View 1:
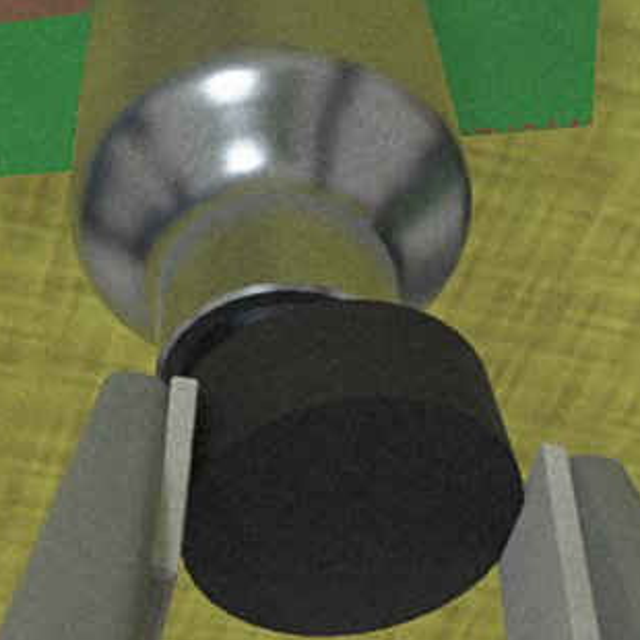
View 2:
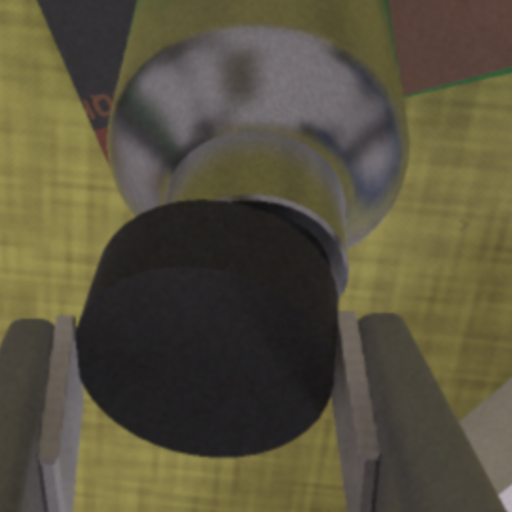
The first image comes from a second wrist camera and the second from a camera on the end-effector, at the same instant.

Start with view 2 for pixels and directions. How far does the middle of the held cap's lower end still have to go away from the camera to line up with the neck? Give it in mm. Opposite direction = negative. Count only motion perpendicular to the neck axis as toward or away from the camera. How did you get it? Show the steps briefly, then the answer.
View 2: leading end at (215, 296), neck at (252, 273)
View 1: leading end at (331, 421), neck at (283, 386)
Let g be the gap along the axis, d the offset away from view 2's camera, and s the offset to the right in view 2
s ≈ -3.9 mm
In view 2 it looks 2.6 mm out along the axis: 0.65 g + 0.76 d + 0.02 s = 2.6
In view 1 it looks 3.2 mm out along the axis: 0.68 g - 0.7 d - 0.23 s = 3.2
Solving: g = 3.7 mm, d = 0.3 mm
So: -0.3

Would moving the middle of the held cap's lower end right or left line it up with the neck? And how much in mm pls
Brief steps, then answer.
Leading end at (215, 296), neck at (252, 273)
Gap along the axis ≈ 3.8 mm
Pushed straight on, it lands at (217, 273)
Its miss has a component of 34.5 px left
Scale that way ≈ 8.86 px/mm
Offset = 34.5 / 8.86 = 3.9 mm
So: right, 3.9 mm

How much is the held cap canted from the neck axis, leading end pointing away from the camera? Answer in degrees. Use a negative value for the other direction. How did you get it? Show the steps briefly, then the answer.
If it were straight, the held cap would be seen about 42° from end-on
It's seen about 42° from end-on
Its tail end leans 42 - 42 = 0°
So: 0

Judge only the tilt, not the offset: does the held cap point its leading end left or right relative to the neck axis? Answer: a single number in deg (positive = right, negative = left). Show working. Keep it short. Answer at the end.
Leading end at (215, 296)
10 mm back along its center line: (203, 360)
If it were straight, that would be at (210, 360)
The difference has a component of 7.6 px left
At about 9.68 px/mm, that's 7.6 / 9.68 = 0.8 mm
Its tail end leans asin(0.8 / 10) = 5° that way, so its leading end points right
So: 5
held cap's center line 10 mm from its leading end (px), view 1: (351, 512)
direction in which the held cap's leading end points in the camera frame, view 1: [-0.14, -0.59, 0.80]
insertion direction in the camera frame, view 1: [-0.06, -0.57, 0.82]
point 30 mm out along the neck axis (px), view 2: (243, 487)
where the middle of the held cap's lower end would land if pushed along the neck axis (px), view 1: (328, 390)
